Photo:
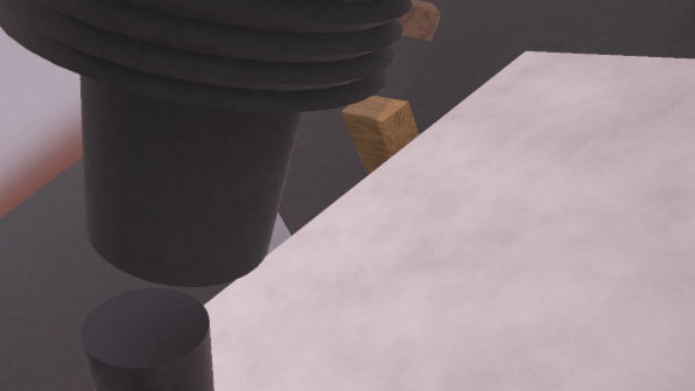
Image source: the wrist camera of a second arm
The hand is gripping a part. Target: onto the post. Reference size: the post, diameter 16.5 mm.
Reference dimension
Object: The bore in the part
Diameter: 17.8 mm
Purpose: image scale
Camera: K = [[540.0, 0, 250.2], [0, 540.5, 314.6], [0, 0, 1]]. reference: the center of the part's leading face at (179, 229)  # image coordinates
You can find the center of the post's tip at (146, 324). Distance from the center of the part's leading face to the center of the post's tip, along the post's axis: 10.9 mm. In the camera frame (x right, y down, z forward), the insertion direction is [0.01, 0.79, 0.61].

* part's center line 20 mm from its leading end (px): (197, 64)
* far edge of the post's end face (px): (143, 288)
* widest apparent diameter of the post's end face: 130 px
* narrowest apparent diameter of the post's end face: 78 px
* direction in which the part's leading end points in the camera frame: [-0.18, 0.72, 0.67]
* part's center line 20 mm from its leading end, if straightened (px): (162, 55)
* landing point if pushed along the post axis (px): (186, 299)

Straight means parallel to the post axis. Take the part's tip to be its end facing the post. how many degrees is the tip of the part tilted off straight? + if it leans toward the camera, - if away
-7°

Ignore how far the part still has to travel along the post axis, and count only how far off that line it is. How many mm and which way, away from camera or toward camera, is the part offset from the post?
4 mm away from the camera.

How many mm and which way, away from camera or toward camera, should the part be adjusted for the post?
4 mm toward the camera.
